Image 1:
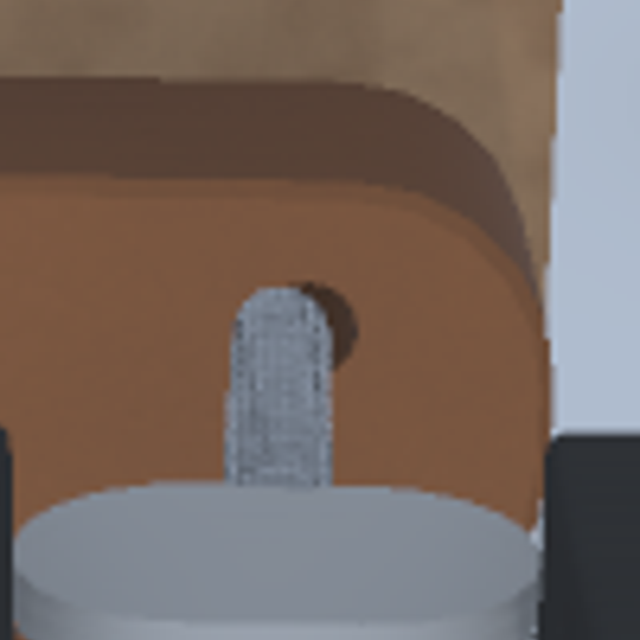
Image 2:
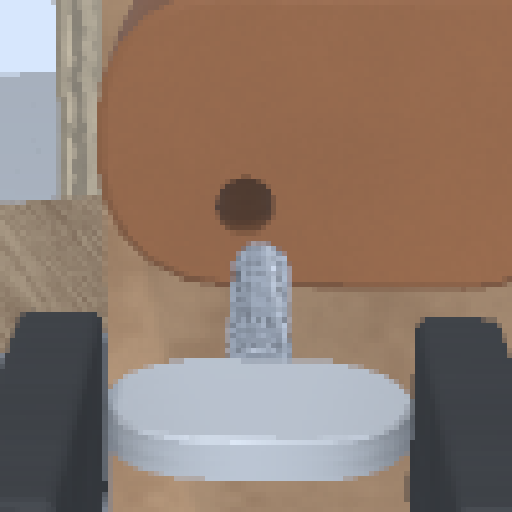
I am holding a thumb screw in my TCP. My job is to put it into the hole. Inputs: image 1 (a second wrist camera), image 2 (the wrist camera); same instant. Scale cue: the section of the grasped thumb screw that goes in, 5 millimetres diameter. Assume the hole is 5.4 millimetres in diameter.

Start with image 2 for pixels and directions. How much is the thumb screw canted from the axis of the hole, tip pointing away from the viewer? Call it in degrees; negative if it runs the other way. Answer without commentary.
0

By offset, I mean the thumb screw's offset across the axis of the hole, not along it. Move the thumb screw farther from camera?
No

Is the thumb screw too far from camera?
Yes
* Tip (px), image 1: [280, 331]
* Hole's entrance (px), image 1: [307, 330]
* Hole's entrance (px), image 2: [245, 205]
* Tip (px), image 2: [260, 267]
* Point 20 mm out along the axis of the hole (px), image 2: [242, 275]
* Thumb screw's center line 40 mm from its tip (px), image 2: [257, 452]
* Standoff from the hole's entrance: 9.1 mm
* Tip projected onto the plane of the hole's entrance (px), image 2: [261, 236]
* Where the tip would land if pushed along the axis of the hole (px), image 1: [281, 279]
